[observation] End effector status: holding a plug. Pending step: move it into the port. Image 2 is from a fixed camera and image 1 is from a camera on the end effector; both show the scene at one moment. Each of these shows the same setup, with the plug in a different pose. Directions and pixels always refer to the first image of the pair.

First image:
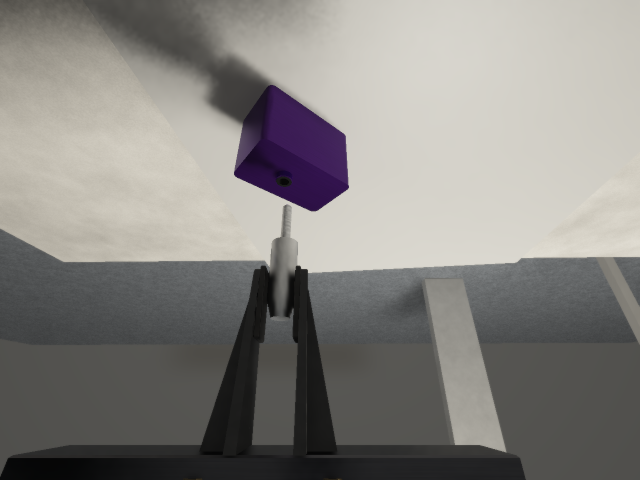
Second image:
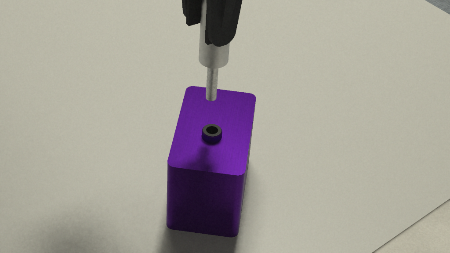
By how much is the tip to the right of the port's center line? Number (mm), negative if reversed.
+2
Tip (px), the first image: [287, 206]
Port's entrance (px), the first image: [284, 181]
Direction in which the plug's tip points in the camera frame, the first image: [0.00, -0.88, 0.48]

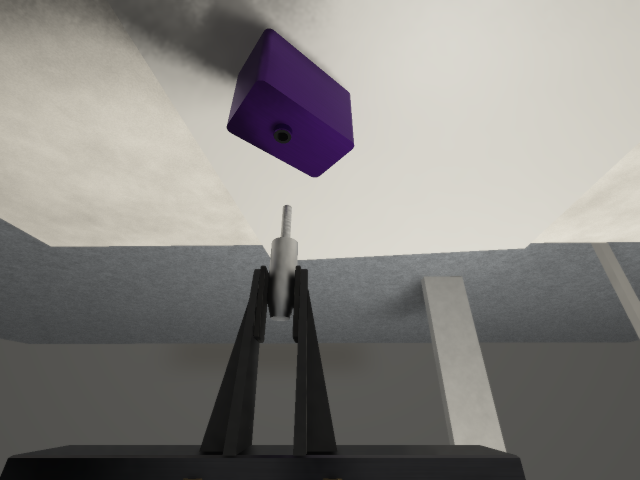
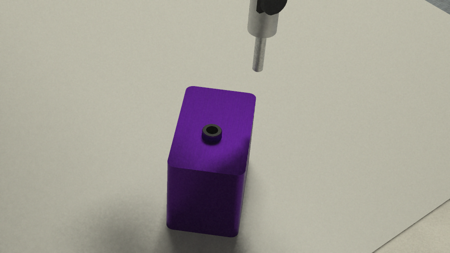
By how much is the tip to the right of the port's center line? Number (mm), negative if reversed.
+4
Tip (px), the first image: [287, 206]
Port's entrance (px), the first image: [282, 136]
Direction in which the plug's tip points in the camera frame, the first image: [0.00, -0.88, 0.48]

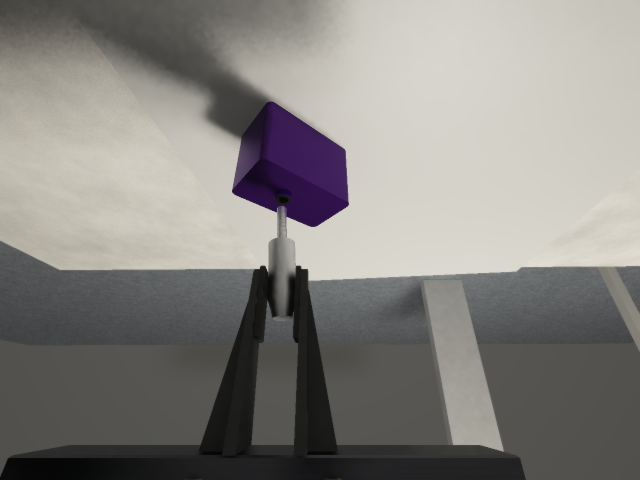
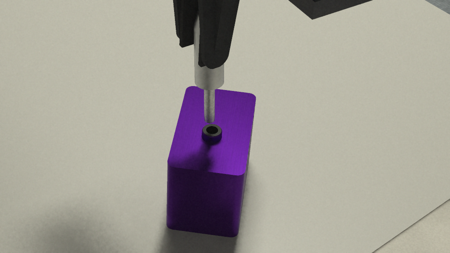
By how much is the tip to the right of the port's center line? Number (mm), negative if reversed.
0
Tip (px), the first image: [281, 207]
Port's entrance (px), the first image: [283, 199]
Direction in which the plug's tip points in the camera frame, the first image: [-0.07, -0.86, 0.50]
